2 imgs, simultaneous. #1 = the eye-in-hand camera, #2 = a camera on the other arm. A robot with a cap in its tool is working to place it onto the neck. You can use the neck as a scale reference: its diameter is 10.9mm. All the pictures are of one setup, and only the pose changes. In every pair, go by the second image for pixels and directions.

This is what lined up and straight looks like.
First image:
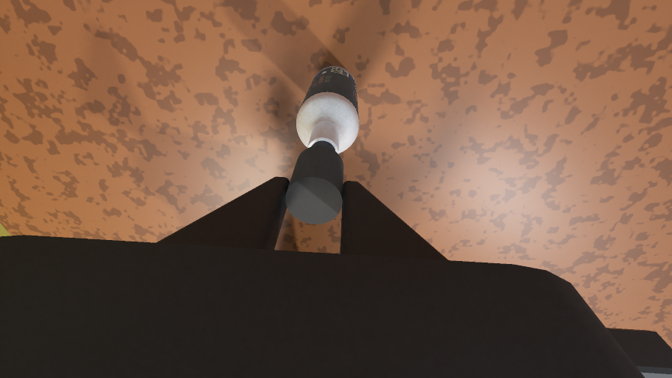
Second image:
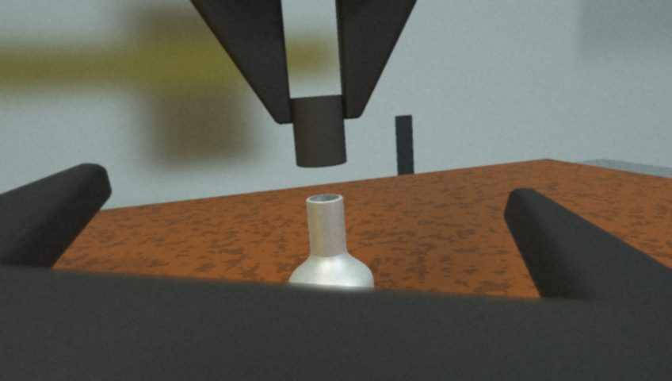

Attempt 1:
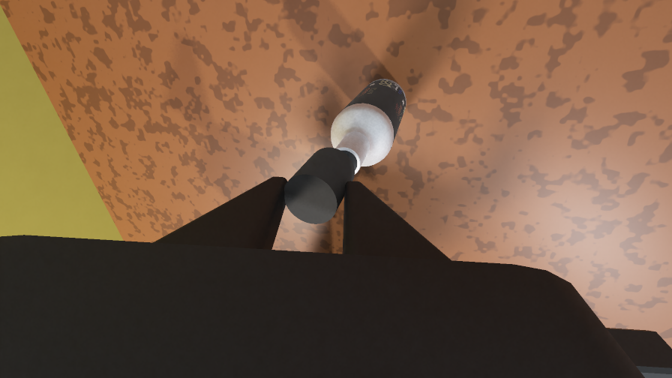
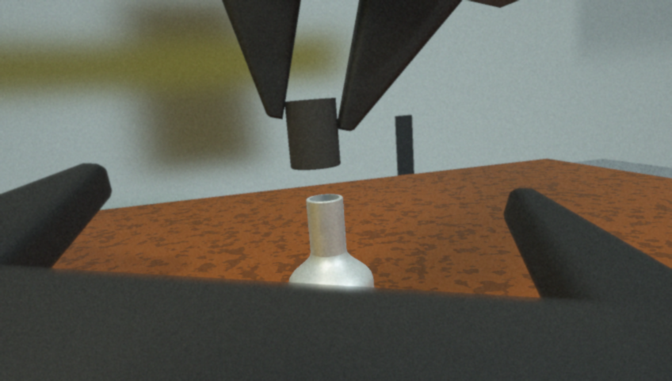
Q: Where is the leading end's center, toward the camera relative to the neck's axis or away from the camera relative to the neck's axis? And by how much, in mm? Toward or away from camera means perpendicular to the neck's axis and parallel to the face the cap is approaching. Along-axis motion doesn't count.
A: Away, 1.4 mm
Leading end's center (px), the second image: (315, 166)
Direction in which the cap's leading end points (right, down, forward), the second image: [0.08, 0.98, 0.19]

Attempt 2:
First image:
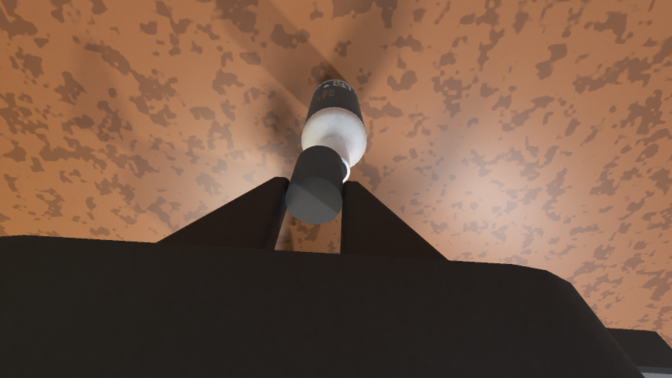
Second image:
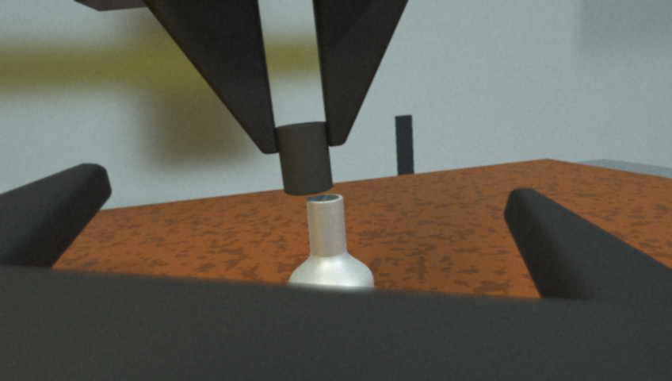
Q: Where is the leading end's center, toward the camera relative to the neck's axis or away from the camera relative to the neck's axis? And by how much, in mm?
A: Away, 2.4 mm
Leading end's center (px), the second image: (308, 189)
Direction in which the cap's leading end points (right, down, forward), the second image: [0.10, 0.97, 0.23]

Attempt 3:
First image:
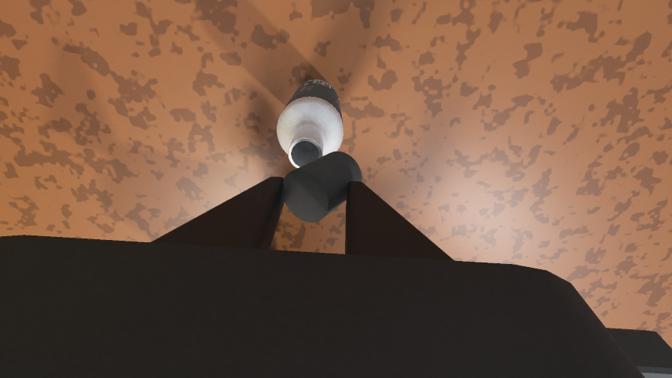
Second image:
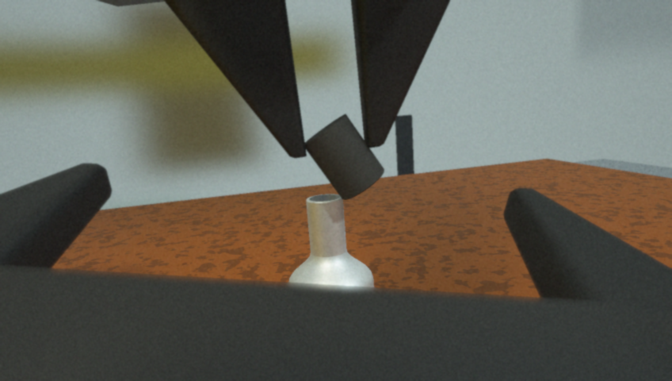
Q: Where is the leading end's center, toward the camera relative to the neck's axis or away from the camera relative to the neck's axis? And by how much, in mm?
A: Toward, 3.3 mm
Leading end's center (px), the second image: (363, 184)
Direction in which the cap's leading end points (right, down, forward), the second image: [0.58, 0.79, 0.19]
